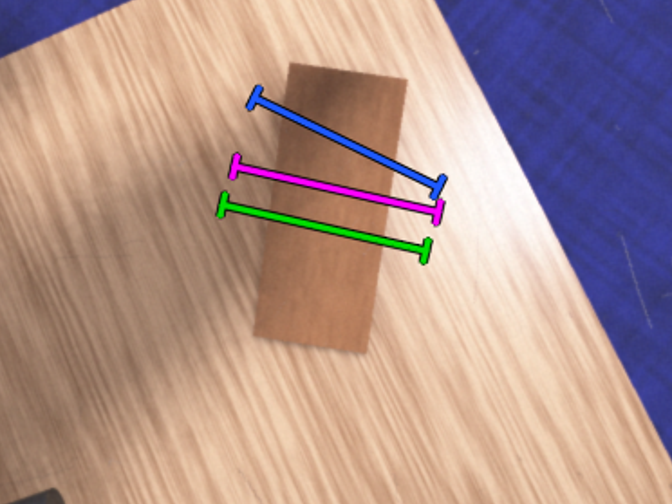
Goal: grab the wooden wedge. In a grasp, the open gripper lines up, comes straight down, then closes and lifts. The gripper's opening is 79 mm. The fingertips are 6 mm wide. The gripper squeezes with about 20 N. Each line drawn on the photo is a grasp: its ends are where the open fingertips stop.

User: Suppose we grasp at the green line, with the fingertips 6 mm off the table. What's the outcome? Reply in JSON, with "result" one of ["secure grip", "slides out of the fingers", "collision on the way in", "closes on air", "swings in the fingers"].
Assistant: {"result": "secure grip"}
